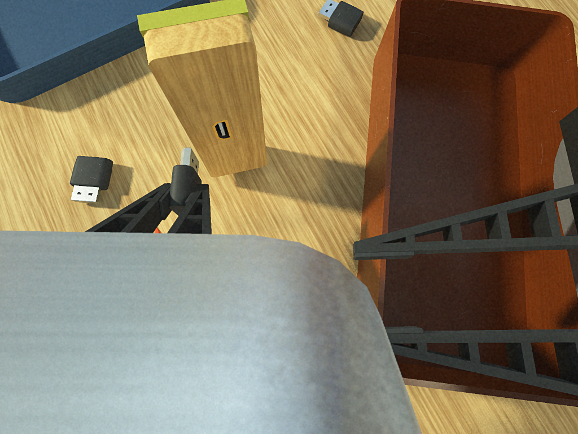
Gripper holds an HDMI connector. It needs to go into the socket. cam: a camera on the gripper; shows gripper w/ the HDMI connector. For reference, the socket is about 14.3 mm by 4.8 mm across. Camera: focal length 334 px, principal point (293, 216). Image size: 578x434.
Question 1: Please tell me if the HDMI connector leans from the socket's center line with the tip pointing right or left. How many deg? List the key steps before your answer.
Tip at (190, 154)
20 mm back along its center line: (185, 198)
If it were straight, that would be at (198, 197)
The difference has a component of 12.7 px left
At about 2.46 px/mm, that's 12.7 / 2.46 = 5.2 mm
Its back end leans asin(5.2 / 20) = 15° that way, so its tip points right
Answer: 15° right

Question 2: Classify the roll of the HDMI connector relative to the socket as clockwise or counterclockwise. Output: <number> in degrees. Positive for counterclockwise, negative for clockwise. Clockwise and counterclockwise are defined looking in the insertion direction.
0

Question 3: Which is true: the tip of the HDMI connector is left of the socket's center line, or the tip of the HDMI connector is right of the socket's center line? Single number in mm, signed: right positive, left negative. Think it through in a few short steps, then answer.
Tip at (190, 154), socket at (222, 130)
Gap along the axis ≈ 7.5 mm
Pushed straight in, it lands at (187, 139)
Its miss has a component of 36.1 px left
Scale that way ≈ 2.31 px/mm
Offset = 36.1 / 2.31 = 15.6 mm
Answer: -15.6

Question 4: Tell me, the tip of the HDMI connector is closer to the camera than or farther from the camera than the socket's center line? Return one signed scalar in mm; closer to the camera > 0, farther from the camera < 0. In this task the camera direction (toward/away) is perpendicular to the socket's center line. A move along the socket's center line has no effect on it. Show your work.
Tip at (190, 154), socket at (222, 130)
Gap along the axis ≈ 7.5 mm
Pushed straight in, it lands at (187, 139)
Its miss has a component of 3.1 px farther from the camera
Scale that way ≈ 1.15 px/mm
Offset = 3.1 / 1.15 = 2.7 mm
Answer: -2.7

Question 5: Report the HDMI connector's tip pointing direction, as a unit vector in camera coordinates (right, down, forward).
[0.01, -0.96, 0.26]

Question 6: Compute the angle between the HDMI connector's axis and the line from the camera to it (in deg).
66

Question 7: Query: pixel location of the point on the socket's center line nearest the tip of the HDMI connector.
(225, 146)
